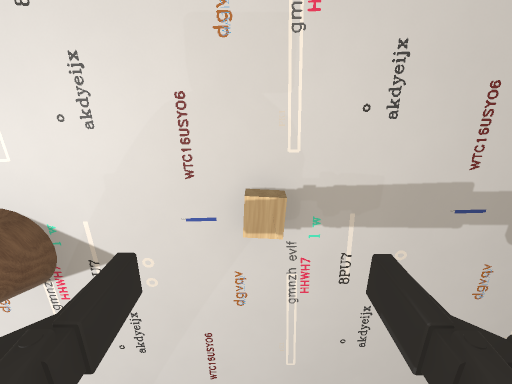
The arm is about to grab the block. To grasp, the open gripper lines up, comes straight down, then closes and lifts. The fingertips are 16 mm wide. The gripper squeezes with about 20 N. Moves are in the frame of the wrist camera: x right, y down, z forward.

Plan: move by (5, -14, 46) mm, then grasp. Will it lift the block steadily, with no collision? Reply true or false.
false
